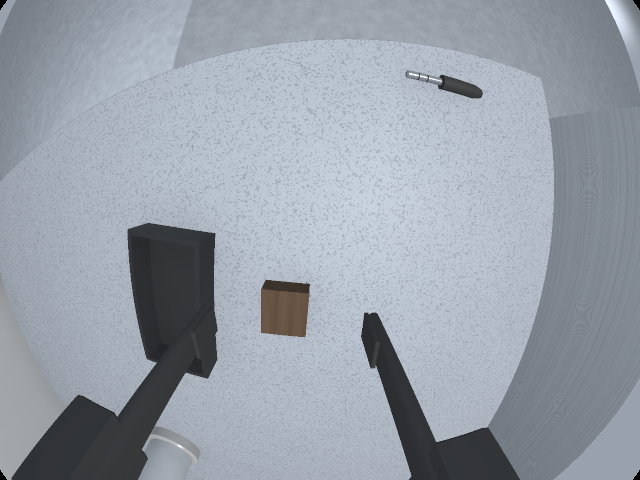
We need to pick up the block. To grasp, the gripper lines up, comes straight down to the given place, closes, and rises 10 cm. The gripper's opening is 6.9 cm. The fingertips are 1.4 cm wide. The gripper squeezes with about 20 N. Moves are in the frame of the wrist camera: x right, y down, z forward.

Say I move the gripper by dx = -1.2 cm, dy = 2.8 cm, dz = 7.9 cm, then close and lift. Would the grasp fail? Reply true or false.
false
